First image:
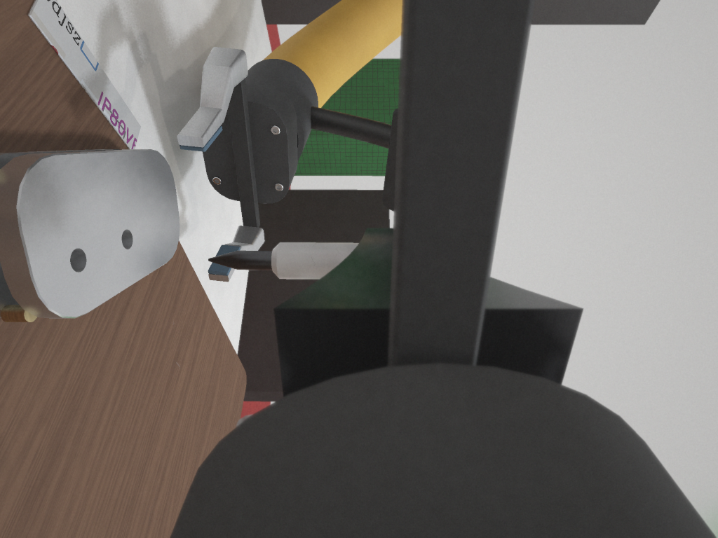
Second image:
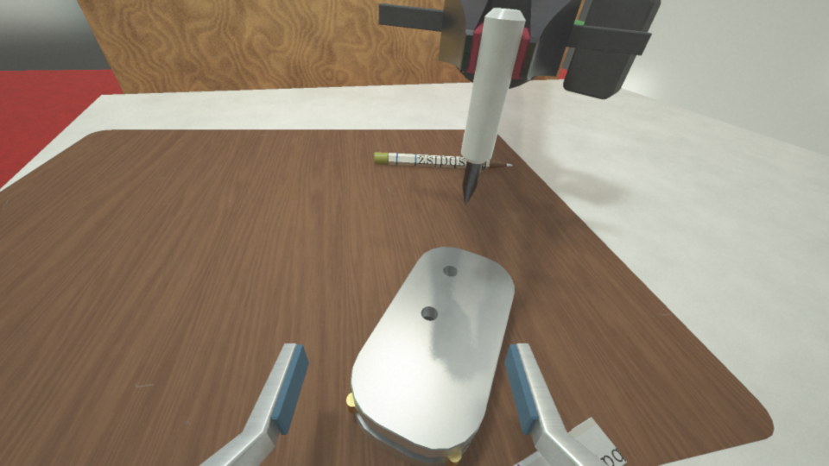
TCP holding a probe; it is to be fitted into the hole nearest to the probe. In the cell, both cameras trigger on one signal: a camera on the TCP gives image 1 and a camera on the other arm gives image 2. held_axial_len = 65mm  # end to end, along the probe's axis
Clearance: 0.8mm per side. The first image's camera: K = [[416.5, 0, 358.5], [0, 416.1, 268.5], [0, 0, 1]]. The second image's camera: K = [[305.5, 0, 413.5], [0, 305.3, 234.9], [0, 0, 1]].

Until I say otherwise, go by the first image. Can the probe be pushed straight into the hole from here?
Yes. It's lined up and straight, so guide it straight in.

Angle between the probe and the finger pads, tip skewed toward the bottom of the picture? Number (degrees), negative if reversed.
0
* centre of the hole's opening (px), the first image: (78, 260)
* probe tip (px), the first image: (208, 259)
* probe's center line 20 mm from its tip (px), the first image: (273, 260)
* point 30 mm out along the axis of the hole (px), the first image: (175, 260)
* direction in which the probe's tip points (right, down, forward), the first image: [-1.00, -0.01, 0.01]
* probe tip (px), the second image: (465, 204)
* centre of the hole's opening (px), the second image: (450, 271)
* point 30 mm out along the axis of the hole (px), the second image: (460, 223)
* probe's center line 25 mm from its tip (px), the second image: (477, 146)
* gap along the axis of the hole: 0.0403 m
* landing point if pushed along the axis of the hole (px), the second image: (451, 271)
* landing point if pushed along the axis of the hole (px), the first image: (78, 259)
